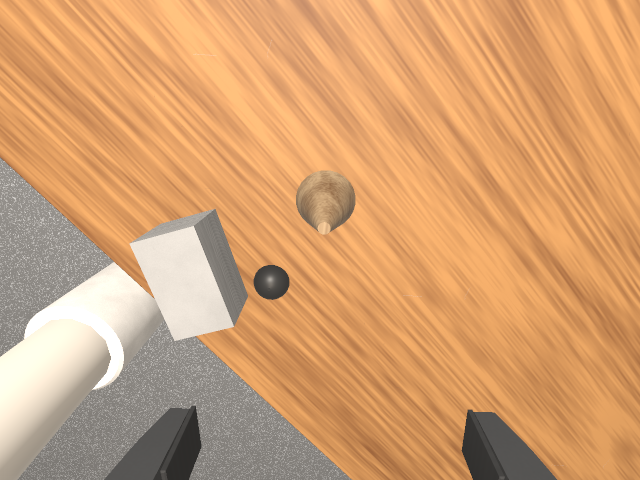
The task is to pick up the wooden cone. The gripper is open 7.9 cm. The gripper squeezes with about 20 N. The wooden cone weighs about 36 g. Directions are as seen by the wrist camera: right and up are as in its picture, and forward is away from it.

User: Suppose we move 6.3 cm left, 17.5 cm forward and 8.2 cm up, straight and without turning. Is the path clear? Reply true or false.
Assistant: false

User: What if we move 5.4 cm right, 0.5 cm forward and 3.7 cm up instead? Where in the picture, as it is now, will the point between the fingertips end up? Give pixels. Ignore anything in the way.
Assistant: [503, 299]

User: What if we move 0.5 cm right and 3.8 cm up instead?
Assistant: [346, 299]

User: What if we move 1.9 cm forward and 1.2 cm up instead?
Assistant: [328, 367]

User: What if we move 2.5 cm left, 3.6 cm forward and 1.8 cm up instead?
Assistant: [265, 335]

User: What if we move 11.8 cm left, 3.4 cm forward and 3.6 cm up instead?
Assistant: [26, 290]

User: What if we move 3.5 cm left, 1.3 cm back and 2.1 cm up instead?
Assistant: [198, 374]
